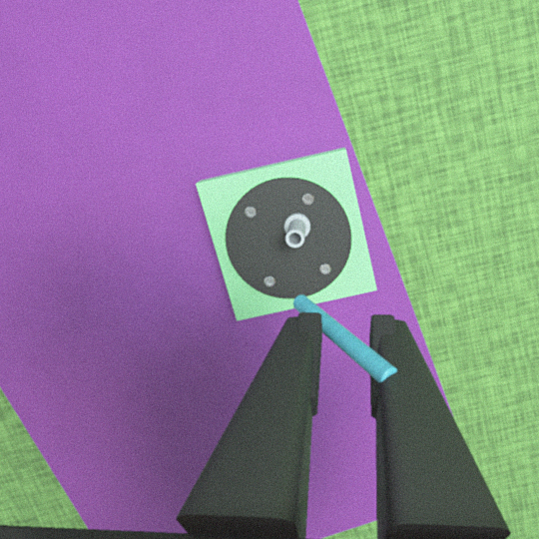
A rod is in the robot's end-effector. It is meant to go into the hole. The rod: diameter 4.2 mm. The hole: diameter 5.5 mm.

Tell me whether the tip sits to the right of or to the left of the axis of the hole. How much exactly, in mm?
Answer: Right, 4.7 mm

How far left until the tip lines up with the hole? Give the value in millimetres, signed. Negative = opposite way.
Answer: 4.7

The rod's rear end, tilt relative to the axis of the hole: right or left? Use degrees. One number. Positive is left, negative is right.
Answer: -30.0

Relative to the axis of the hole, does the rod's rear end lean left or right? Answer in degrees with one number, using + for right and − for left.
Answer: 30.0

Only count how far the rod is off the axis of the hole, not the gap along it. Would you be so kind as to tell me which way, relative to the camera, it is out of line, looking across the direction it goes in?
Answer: Toward the camera

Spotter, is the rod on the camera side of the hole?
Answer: Yes
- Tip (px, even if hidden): [299, 301]
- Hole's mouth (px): [295, 238]
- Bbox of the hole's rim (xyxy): [288, 232, 301, 244]
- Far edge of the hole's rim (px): [294, 244]
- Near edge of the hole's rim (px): [296, 232]
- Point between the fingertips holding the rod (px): [346, 324]
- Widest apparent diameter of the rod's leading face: 13 px
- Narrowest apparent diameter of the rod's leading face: 10 px
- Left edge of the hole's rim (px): [288, 237]
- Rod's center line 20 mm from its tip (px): [339, 335]
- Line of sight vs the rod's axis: 37.0°
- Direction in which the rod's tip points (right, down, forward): [-0.52, -0.22, 0.82]
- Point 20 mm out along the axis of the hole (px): [292, 254]
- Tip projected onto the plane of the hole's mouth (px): [308, 222]
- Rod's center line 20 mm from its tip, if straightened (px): [295, 340]
